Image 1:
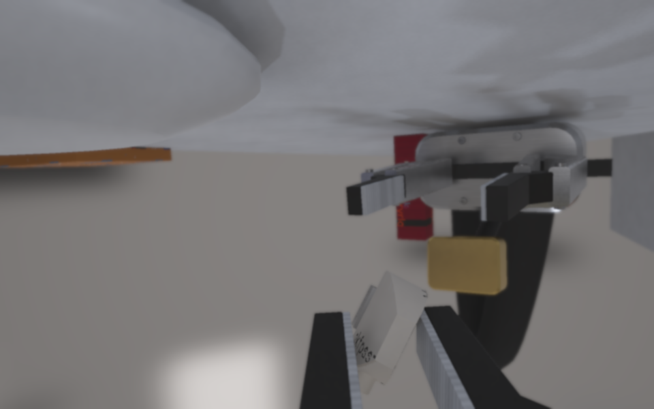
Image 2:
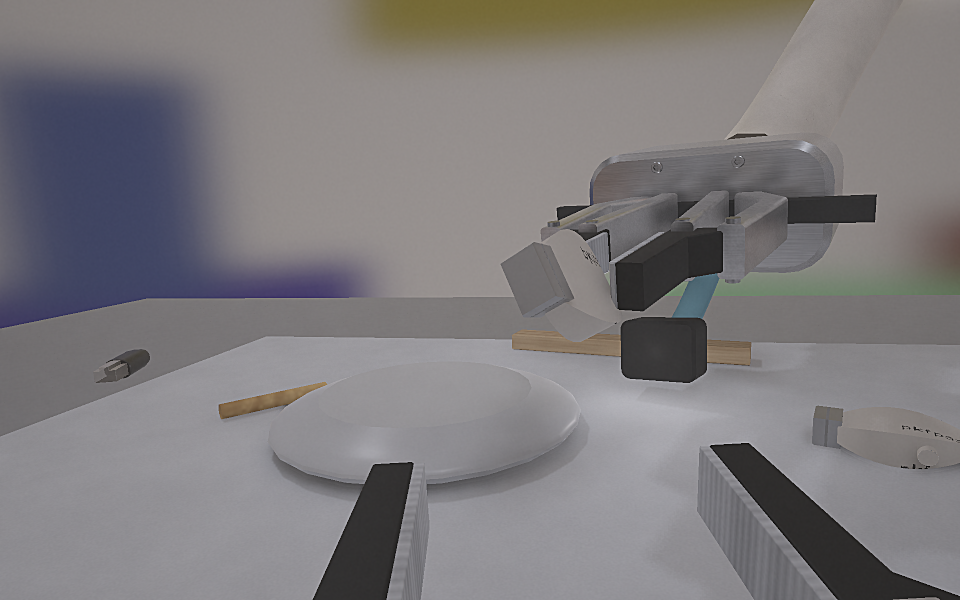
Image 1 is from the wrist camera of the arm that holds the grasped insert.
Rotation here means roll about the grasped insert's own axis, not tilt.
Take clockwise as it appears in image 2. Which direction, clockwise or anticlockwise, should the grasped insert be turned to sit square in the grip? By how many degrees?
Clockwise, 31°
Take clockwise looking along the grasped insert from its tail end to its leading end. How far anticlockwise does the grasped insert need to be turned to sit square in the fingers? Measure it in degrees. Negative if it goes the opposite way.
+31
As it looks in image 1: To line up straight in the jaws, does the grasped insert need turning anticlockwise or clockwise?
Anticlockwise
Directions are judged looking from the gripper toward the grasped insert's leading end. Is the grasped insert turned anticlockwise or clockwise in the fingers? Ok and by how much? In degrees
Clockwise, 31°
